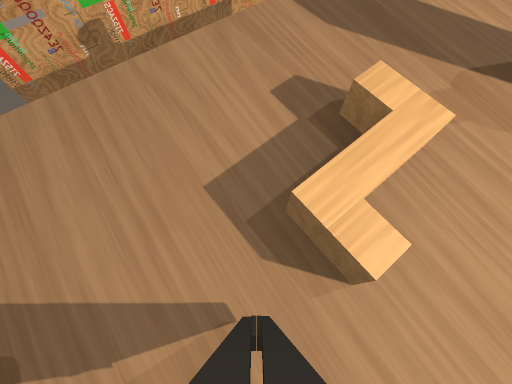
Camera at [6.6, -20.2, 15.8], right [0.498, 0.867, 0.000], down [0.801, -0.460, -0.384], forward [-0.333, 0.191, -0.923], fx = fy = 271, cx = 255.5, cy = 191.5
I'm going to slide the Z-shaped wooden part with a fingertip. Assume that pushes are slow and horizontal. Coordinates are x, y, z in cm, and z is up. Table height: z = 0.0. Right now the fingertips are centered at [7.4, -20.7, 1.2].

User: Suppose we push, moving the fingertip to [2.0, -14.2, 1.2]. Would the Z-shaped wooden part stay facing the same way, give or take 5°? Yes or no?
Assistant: No

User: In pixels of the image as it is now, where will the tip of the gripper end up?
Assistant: [304, 176]

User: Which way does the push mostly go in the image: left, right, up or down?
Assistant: up
